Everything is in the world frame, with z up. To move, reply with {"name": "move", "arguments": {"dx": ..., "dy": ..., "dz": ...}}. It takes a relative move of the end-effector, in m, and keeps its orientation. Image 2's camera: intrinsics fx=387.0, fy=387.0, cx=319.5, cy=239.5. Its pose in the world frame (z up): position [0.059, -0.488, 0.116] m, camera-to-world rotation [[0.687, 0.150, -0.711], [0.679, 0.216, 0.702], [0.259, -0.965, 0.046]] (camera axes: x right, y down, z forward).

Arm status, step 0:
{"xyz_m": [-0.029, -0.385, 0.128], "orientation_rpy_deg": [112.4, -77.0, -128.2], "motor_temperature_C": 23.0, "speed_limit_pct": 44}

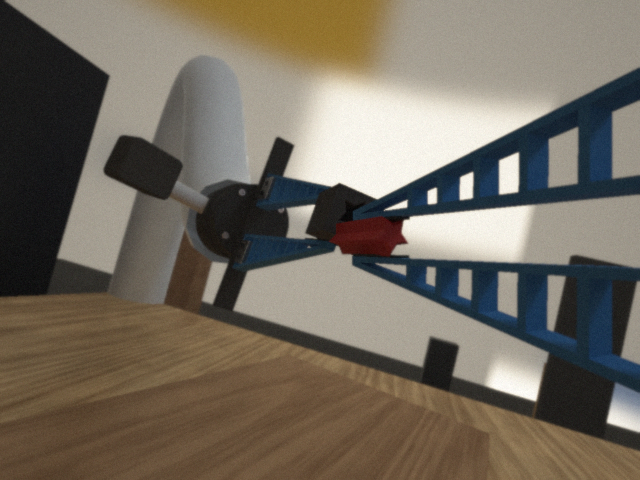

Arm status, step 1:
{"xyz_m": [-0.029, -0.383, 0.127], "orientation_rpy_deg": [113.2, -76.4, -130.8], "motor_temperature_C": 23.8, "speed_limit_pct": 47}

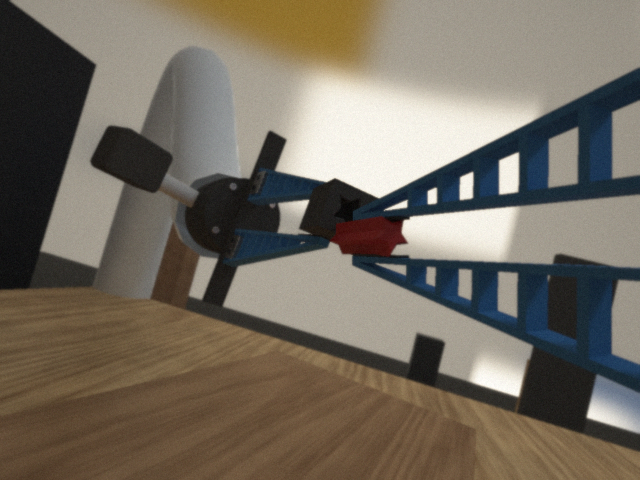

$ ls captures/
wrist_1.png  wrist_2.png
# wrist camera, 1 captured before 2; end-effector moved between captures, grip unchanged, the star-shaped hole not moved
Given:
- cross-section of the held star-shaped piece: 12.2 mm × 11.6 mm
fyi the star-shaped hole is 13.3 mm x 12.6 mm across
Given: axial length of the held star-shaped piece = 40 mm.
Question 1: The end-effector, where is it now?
[-0.029, -0.383, 0.127]
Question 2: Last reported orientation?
[113.2, -76.4, -130.8]
